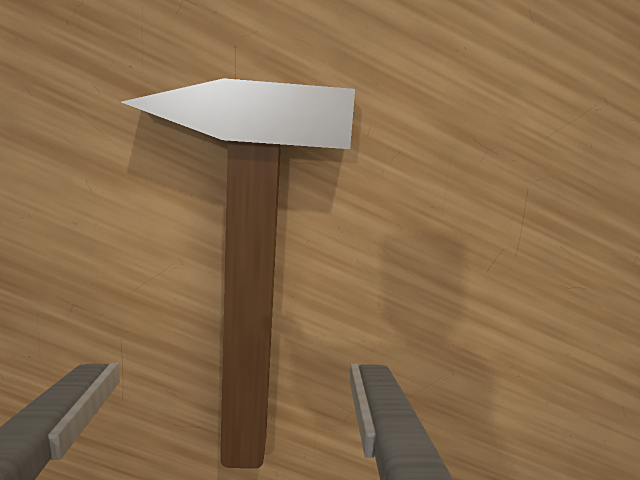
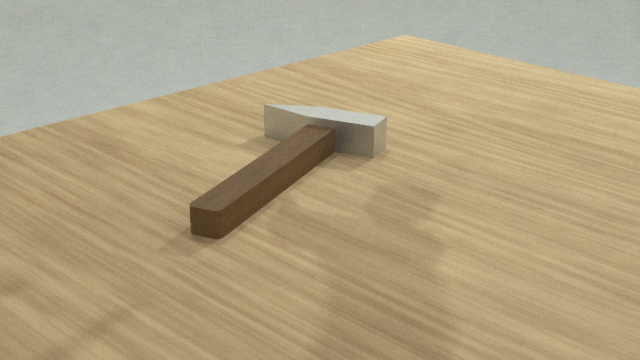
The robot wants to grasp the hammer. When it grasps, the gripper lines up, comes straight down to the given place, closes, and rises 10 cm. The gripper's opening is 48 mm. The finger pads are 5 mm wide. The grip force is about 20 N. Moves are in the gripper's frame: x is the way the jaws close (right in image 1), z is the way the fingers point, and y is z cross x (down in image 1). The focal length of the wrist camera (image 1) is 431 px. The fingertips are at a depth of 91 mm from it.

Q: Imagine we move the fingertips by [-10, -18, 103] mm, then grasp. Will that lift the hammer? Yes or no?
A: No

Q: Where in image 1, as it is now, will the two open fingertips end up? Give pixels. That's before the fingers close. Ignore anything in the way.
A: [191, 210] and [302, 212]

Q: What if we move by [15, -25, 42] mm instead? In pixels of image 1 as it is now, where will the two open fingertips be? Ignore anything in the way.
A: [223, 220] and [387, 223]

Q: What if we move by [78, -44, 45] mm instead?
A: [441, 158] and [599, 162]

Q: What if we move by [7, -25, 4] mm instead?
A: [154, 252] and [387, 255]
